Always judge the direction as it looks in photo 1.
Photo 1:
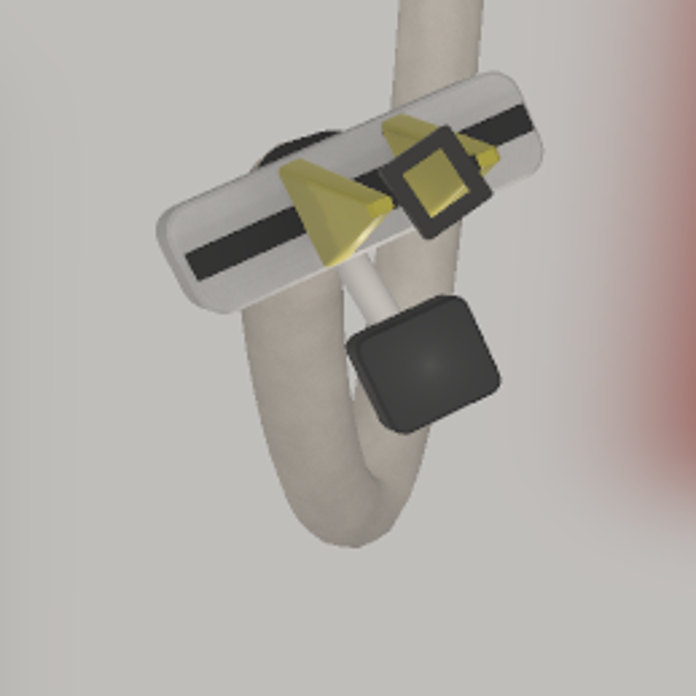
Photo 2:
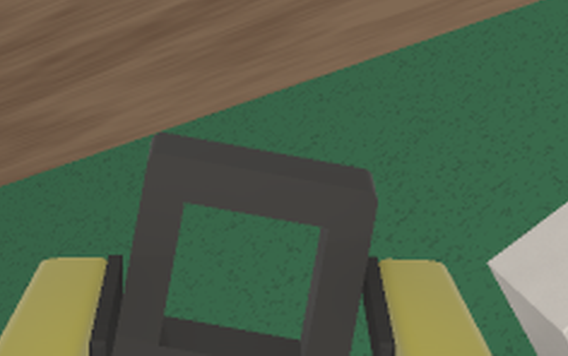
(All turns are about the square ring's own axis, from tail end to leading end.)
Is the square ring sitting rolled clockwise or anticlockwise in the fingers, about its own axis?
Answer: anticlockwise
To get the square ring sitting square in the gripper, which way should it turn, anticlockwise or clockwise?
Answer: clockwise
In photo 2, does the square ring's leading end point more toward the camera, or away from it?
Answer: away
